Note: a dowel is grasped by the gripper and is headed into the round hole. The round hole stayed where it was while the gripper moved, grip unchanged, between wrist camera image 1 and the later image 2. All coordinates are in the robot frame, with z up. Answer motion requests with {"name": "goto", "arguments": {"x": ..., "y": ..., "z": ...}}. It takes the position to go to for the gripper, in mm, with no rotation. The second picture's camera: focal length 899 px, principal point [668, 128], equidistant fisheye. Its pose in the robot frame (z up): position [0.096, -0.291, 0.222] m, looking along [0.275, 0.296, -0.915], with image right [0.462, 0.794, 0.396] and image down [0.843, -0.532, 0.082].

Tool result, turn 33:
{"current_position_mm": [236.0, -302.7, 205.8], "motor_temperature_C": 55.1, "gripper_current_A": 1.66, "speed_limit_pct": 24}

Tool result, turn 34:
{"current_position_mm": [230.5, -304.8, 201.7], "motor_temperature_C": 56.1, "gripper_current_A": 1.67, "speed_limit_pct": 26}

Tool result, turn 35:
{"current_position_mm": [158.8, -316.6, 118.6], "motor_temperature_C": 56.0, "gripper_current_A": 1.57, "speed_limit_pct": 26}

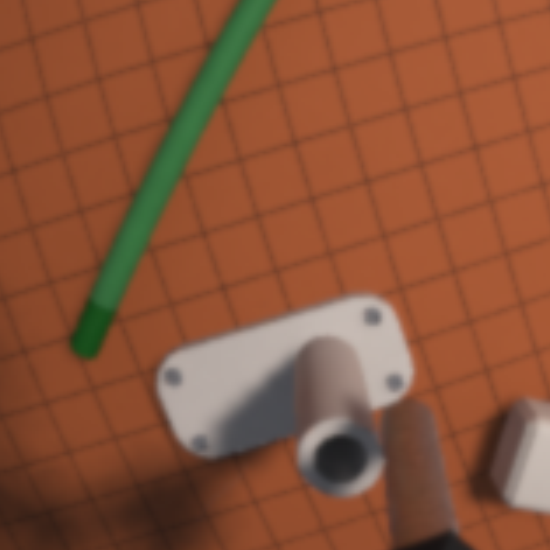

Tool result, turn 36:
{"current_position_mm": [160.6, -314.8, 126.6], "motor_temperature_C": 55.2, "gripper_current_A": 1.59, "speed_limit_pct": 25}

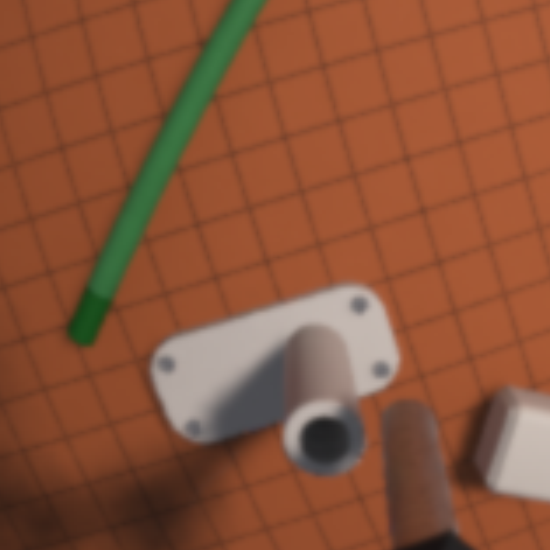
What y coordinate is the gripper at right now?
-314.8 mm
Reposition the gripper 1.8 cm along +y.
{"name": "goto", "arguments": {"x": 160.6, "y": -296.8, "z": 126.6}}
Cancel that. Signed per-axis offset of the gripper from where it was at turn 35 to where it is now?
[1.8, 1.8, 8.0]
